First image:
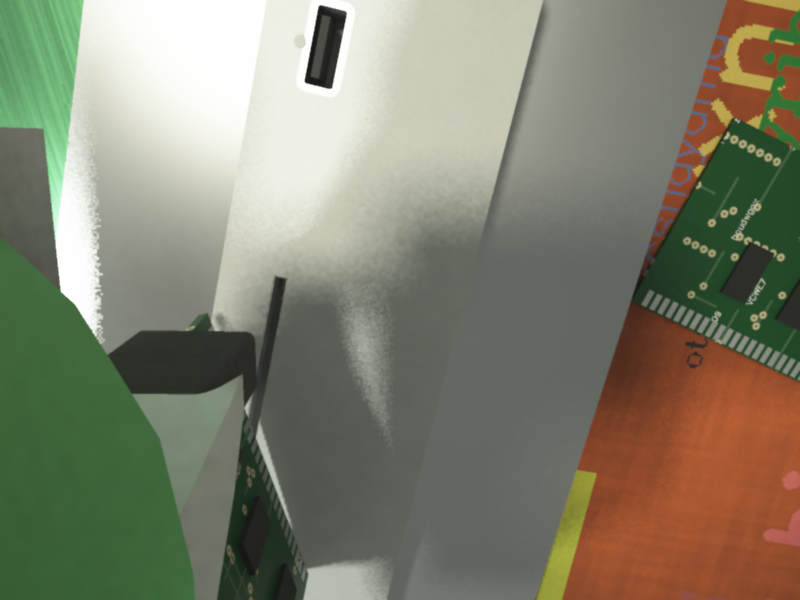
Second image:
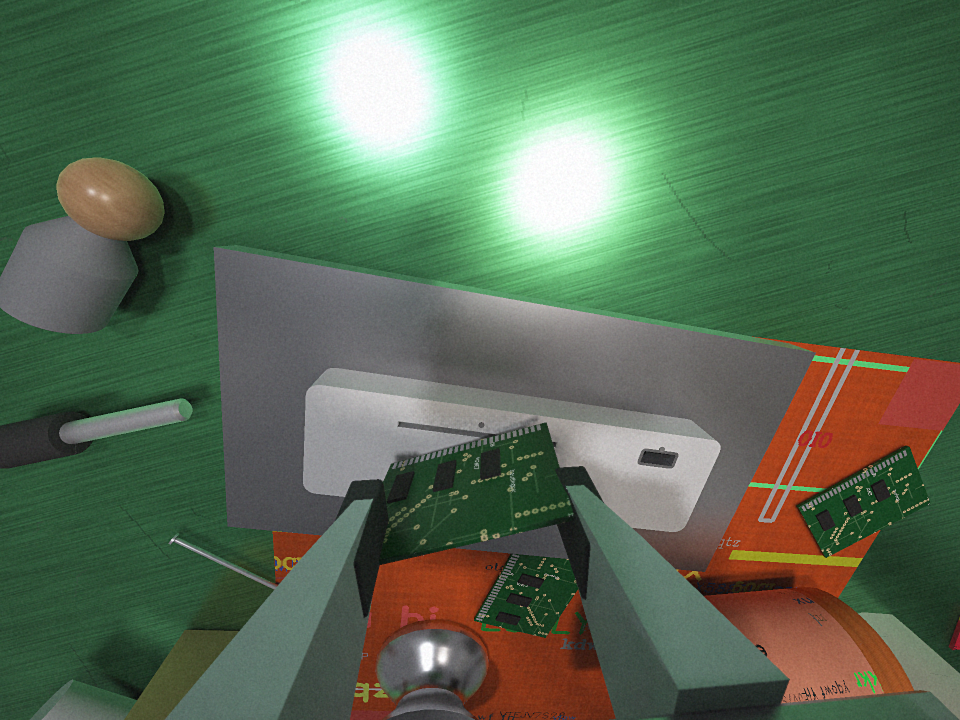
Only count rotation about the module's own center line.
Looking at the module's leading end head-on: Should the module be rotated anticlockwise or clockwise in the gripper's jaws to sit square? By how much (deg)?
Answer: 16° anticlockwise

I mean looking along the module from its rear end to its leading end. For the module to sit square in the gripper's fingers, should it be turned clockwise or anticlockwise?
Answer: Clockwise

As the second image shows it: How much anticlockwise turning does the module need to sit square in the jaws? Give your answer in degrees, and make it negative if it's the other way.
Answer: -16
